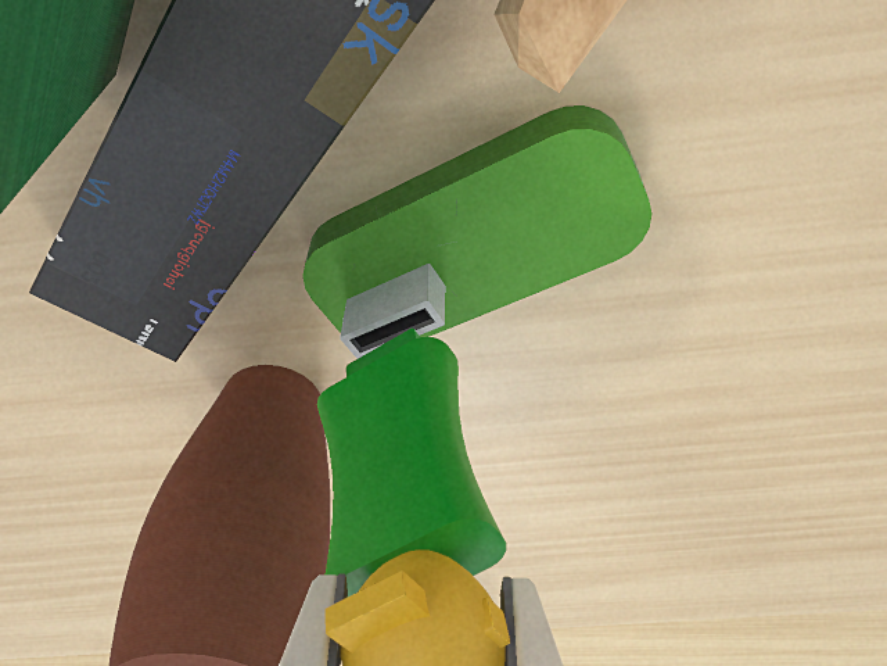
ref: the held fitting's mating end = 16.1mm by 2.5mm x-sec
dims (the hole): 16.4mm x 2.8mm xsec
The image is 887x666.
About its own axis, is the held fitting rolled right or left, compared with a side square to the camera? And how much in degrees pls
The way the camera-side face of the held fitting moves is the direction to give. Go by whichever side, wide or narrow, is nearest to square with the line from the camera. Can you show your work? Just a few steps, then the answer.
Across its tip, its midline runs from [350, 368] to [415, 331]
Square to the camera, that would run from [344, 355] to [420, 344]
So it's rolled about 27° left
Final answer: left, 27 degrees
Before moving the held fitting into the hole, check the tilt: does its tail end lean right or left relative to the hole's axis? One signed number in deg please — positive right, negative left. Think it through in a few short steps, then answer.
Tip at [382, 350]
50 mm back along its center line: [411, 557]
If it were straight, that would be at [358, 577]
The difference has a component of 50.4 px right
At about 6.75 px/mm, that's 50.4 / 6.75 = 7.5 mm
Its tail end leans asin(7.5 / 50) = 9° that way, so its tip points left
Final answer: 9
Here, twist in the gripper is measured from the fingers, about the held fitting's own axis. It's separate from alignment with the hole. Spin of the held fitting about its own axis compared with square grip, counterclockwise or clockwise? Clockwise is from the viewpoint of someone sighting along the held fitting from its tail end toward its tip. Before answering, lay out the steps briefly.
Across its tip, its midline runs from [350, 368] to [415, 331]
Square in the fingers, that would run from [344, 352] to [420, 347]
So it's rolled about 32° counterclockwise
Final answer: counterclockwise
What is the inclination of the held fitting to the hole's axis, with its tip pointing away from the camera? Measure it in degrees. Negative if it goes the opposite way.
6
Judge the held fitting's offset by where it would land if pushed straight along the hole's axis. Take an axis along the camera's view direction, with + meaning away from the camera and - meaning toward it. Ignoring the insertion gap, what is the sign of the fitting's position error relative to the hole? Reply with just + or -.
+
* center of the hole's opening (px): [391, 331]
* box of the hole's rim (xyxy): [353, 311, 430, 349]
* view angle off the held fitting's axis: 38 degrees
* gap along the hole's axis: 2.8 mm
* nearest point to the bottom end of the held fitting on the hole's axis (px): [390, 340]
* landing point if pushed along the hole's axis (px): [383, 340]
